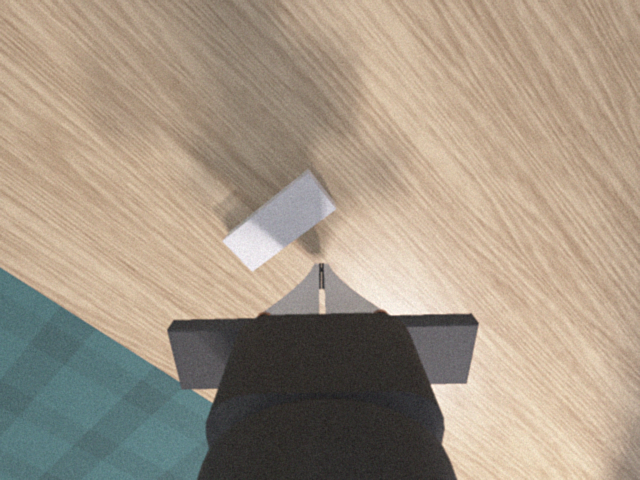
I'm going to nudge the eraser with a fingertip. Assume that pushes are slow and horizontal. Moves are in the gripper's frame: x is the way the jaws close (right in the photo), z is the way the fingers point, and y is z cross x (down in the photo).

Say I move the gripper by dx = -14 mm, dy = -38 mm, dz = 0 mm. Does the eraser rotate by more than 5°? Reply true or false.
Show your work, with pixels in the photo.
The push goes from [321, 267] to [288, 190].
In the photo, it goes mostly up.
The center of mass is at [279, 221].
The push's line passes right of the center of mass.
Pushing up, right of the center of mass, turns it counterclockwise.
Answer: true
